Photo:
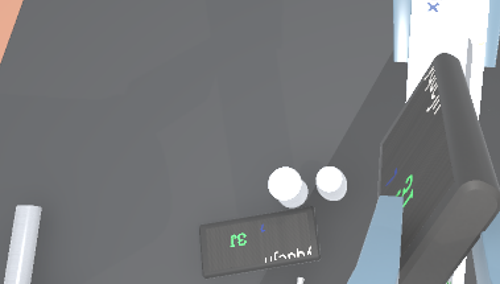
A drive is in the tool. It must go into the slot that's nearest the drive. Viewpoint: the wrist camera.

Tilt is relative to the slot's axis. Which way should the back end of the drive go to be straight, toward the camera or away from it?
Toward the camera, by 5°.
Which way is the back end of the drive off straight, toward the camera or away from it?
Away from the camera, by 5°.
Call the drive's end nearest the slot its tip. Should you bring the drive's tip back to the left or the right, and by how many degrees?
The right, 2°
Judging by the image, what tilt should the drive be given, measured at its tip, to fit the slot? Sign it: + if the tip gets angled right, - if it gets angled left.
2°
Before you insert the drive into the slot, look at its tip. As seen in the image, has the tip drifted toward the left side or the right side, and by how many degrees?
The left side, 2 degrees
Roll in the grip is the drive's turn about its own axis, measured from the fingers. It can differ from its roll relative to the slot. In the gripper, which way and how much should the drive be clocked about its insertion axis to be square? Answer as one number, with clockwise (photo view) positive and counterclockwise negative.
-28°
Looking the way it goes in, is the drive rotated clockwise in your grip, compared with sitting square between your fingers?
Yes
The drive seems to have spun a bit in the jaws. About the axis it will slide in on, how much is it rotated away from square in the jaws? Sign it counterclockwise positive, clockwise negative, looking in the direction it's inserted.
-28°
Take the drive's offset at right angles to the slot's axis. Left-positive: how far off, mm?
8.6 mm
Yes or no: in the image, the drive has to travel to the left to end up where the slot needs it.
No
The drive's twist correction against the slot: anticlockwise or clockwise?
The twist correction is anticlockwise.
